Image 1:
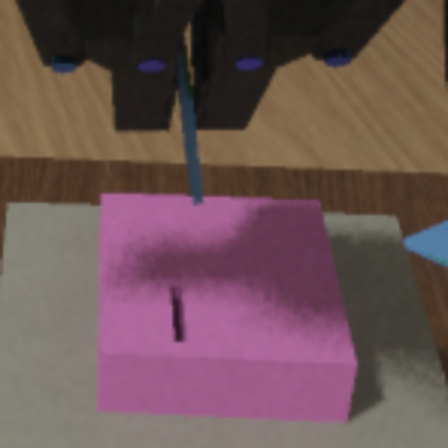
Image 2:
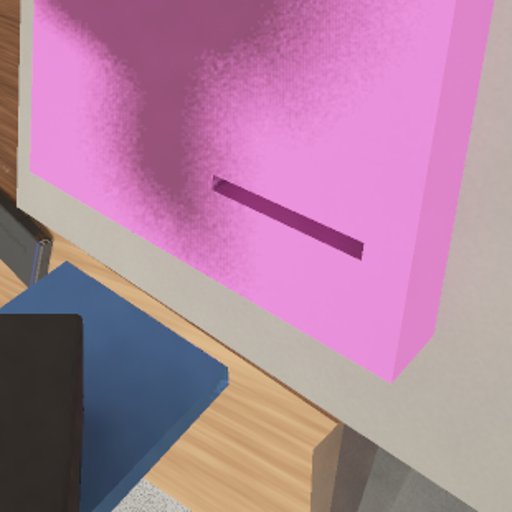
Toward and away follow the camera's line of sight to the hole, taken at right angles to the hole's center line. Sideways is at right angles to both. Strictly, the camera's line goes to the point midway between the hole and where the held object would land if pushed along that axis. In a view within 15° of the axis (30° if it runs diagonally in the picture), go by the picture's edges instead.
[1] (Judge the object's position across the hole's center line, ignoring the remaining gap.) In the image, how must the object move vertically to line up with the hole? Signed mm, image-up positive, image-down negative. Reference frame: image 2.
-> +1.4 mm
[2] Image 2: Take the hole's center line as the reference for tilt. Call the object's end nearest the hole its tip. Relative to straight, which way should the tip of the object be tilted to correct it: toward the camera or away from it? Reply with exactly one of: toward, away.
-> away
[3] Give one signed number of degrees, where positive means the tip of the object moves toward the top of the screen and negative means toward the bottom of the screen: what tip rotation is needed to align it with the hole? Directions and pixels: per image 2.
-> -7
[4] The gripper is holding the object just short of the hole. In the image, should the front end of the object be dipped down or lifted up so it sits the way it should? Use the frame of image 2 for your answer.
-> down
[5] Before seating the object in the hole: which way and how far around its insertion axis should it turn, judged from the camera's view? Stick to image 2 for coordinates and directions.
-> clockwise 2°
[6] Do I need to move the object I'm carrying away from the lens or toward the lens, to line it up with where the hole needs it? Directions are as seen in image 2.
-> I need to move it away from the lens.
